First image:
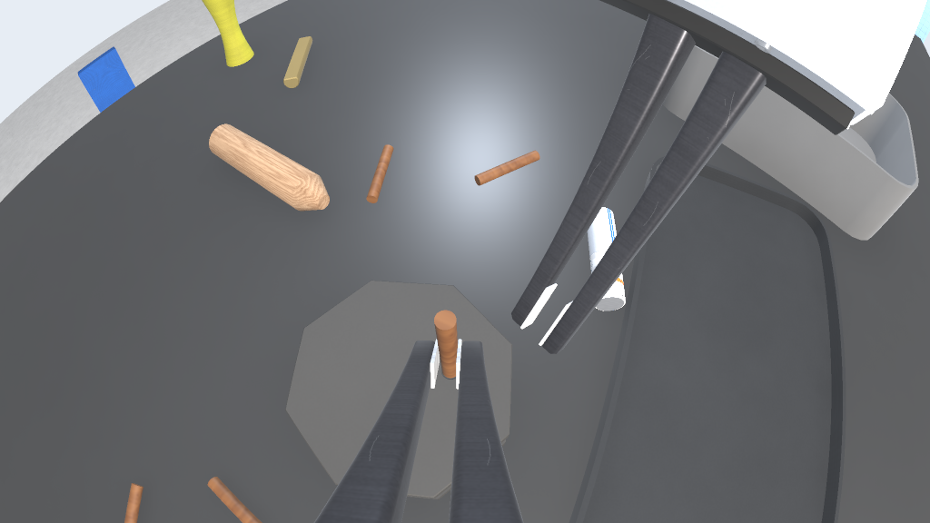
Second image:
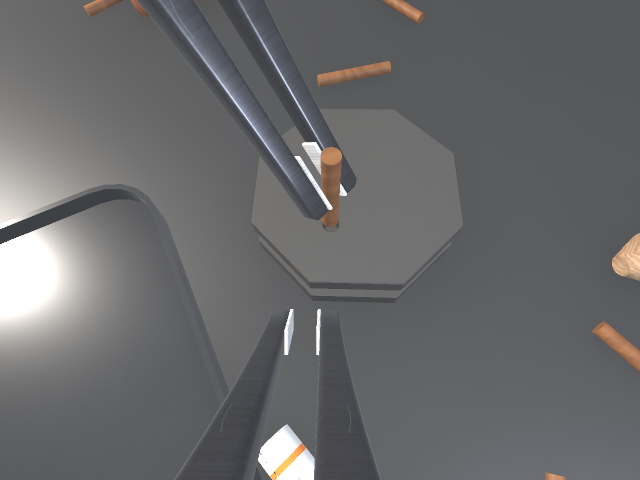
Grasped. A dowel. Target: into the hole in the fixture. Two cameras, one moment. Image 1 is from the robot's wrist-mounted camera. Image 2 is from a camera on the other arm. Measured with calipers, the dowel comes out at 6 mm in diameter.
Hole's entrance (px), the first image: (450, 370)
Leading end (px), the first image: (450, 369)
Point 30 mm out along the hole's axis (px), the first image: (446, 337)
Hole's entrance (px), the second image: (331, 223)
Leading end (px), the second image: (330, 219)
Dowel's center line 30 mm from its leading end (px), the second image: (330, 175)
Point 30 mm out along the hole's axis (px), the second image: (331, 179)
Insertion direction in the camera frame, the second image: [0.03, 0.42, 0.91]
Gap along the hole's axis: 2.1 mm
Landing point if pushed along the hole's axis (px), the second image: (330, 222)
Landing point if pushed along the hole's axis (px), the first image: (450, 371)

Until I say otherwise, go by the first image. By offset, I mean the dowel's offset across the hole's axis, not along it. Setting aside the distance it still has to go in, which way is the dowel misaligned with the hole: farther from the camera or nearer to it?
Nearer

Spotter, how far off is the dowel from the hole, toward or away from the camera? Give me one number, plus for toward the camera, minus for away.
+0.7 mm
